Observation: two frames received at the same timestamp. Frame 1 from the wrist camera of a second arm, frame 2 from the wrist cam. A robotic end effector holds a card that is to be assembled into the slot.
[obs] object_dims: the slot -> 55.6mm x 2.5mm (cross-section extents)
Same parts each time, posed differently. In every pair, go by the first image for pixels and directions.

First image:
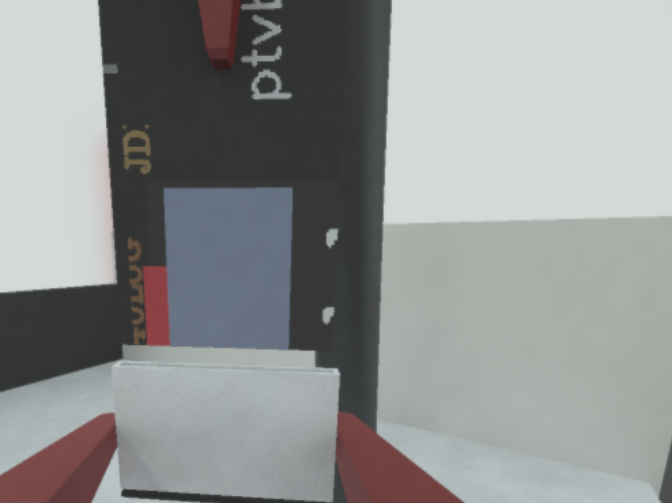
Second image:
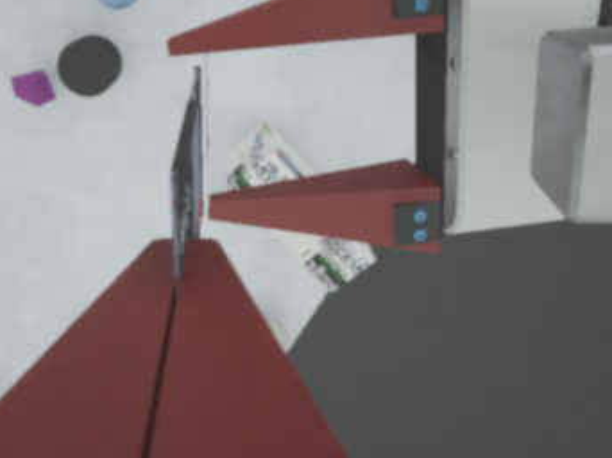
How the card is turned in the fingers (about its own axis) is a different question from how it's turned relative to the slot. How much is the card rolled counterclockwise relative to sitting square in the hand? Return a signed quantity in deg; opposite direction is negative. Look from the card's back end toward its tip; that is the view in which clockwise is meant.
0
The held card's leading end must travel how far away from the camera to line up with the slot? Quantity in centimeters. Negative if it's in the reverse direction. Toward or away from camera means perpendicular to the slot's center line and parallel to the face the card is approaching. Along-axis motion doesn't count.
0.00
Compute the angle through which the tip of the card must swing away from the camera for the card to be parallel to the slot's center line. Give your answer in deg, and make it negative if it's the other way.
0
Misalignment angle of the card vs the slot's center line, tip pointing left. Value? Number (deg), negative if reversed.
0
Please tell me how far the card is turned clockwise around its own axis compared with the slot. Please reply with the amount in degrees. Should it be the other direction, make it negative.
0
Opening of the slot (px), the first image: (224, 367)

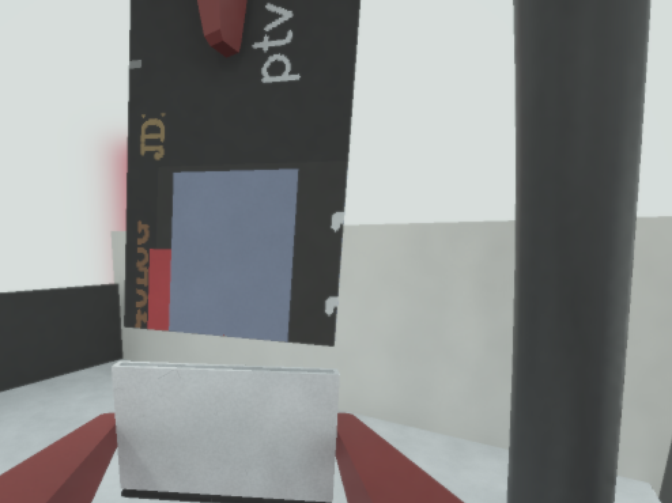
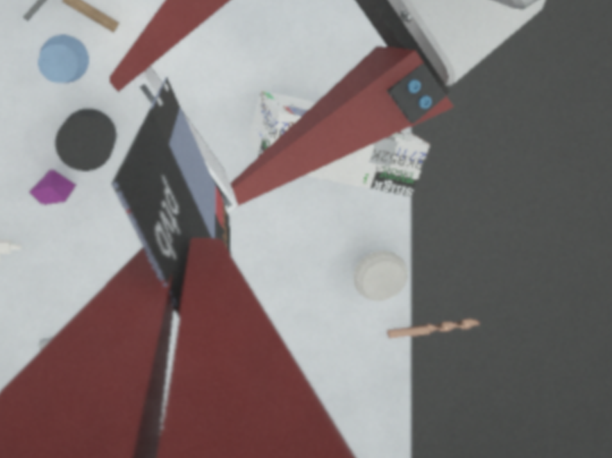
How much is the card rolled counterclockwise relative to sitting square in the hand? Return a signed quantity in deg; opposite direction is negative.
22
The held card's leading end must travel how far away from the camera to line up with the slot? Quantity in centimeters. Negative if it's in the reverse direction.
0.40
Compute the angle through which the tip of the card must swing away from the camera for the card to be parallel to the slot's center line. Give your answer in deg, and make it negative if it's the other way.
6
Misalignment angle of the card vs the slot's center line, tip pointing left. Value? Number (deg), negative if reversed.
3
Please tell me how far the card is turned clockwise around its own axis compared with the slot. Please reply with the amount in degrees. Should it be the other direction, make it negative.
11
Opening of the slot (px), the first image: (224, 367)

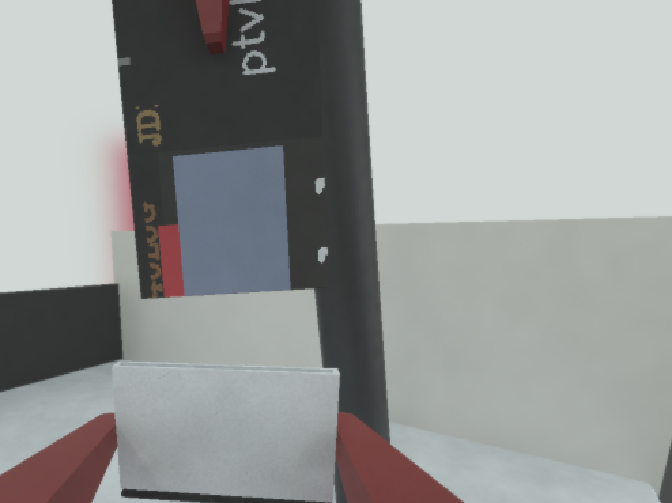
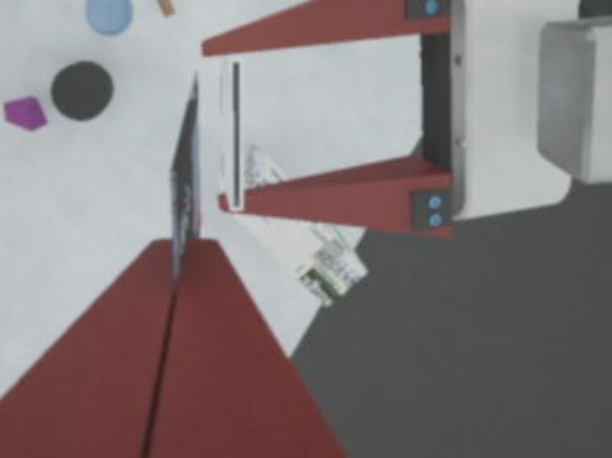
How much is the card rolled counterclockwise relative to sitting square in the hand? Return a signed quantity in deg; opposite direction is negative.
0
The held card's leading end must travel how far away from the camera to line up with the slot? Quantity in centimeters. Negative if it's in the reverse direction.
-1.47
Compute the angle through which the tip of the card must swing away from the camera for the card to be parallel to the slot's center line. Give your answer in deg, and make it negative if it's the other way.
5
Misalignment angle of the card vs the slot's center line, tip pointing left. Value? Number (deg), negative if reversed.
-4
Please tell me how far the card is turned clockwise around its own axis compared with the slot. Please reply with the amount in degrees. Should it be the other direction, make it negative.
0
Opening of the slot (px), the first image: (224, 367)

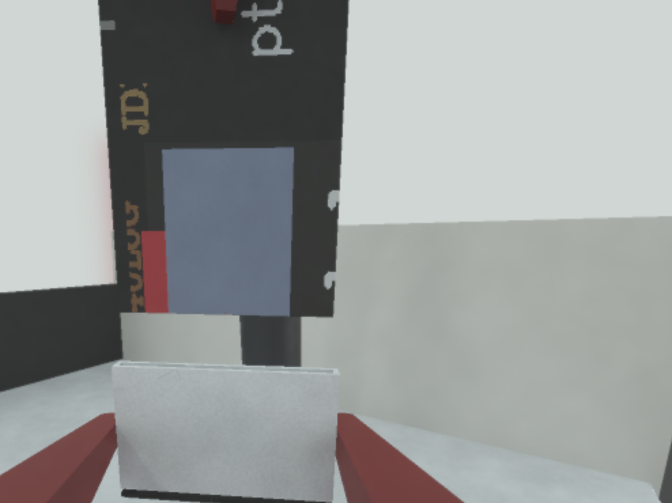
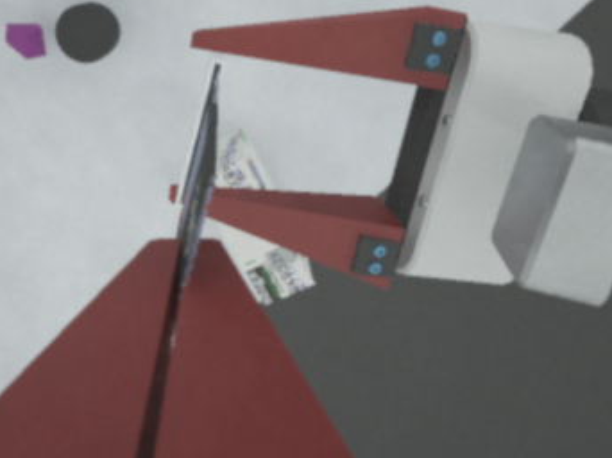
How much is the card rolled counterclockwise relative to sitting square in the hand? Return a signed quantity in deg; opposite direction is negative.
-15
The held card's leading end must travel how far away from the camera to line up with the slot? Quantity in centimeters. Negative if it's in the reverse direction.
0.01
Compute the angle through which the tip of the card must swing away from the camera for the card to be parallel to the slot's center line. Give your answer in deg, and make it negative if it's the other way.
0
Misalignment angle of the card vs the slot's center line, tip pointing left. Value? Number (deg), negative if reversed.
0
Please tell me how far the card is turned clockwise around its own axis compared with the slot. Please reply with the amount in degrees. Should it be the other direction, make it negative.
0
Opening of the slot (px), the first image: (224, 367)

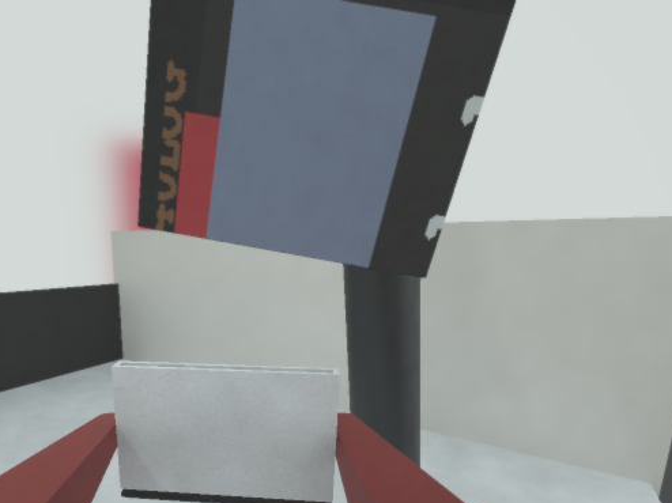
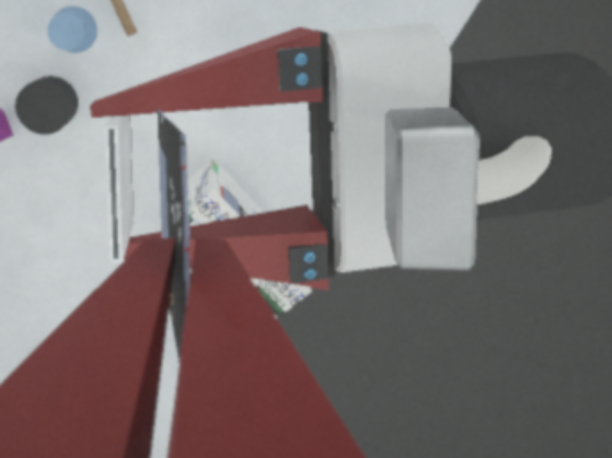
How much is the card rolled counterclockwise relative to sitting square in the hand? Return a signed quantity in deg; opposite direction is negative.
1
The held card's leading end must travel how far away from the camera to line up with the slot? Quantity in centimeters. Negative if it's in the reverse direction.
2.28
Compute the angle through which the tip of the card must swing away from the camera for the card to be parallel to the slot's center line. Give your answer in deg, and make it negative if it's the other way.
-9
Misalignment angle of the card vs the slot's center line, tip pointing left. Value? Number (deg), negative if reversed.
9
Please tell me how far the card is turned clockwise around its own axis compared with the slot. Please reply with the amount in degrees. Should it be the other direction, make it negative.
-1
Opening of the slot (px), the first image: (224, 367)
